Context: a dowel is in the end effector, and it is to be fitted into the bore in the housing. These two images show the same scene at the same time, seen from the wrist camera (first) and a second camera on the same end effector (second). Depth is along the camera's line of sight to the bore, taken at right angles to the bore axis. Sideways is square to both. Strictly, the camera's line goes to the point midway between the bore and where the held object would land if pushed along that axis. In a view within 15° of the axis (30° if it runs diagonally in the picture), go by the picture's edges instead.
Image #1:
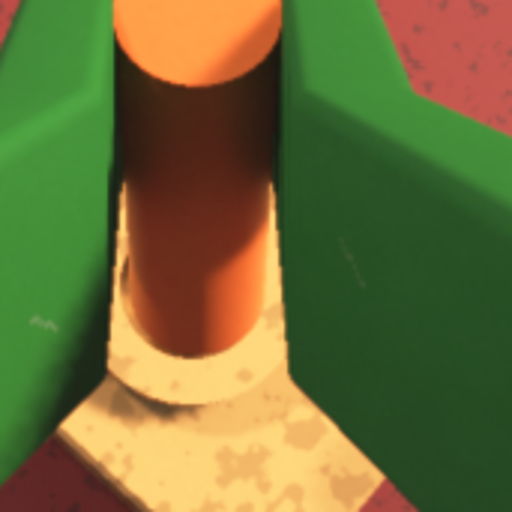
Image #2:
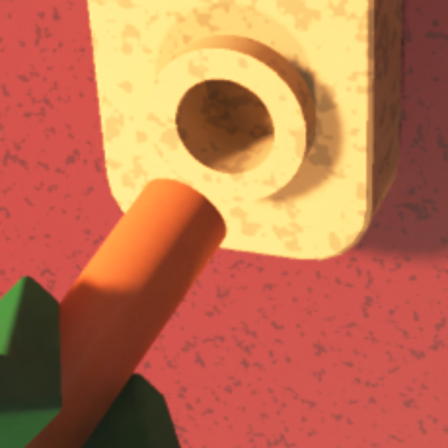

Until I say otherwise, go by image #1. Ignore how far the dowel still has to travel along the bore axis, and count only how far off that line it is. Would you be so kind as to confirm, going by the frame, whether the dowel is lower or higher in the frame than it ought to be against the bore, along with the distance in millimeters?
Lower, 2.2 mm
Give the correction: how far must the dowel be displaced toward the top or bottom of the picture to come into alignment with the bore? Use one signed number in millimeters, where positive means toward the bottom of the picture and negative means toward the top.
-2.2 mm
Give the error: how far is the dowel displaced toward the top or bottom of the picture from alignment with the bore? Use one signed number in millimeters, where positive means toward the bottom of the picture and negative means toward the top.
+2.2 mm
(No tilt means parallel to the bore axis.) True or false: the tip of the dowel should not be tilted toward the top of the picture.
False
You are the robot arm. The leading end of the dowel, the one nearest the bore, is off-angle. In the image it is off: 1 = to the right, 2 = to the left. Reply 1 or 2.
1
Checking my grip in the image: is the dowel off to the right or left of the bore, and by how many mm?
Left, 1.9 mm
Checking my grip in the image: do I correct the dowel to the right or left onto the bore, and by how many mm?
Right, 1.9 mm
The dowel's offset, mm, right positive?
-1.9 mm
